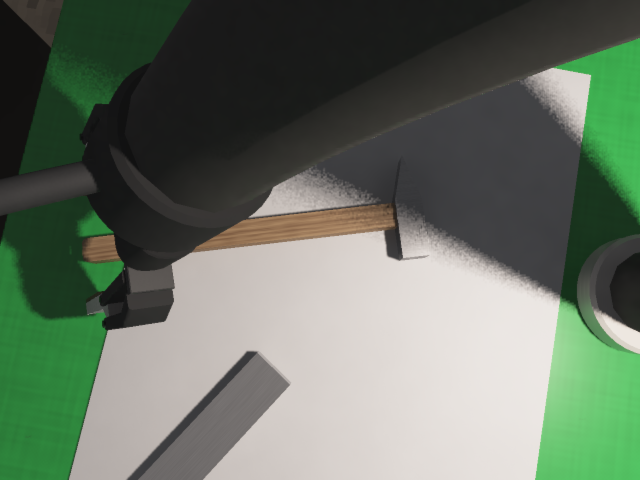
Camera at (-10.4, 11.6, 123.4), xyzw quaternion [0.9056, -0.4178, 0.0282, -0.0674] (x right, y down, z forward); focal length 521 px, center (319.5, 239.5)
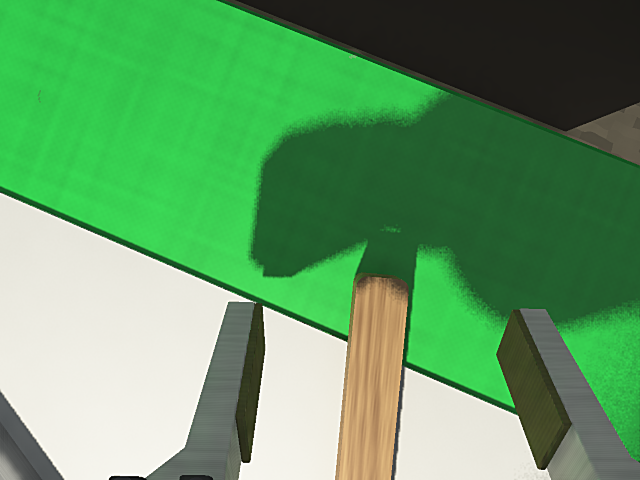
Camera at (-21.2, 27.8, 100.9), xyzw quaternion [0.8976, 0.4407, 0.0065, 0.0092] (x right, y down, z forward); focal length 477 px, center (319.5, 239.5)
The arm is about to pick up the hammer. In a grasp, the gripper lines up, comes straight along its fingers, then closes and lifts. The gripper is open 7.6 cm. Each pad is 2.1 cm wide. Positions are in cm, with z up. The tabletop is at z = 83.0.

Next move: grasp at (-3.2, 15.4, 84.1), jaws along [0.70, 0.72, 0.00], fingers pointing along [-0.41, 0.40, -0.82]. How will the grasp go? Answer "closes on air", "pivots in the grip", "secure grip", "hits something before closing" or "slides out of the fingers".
secure grip
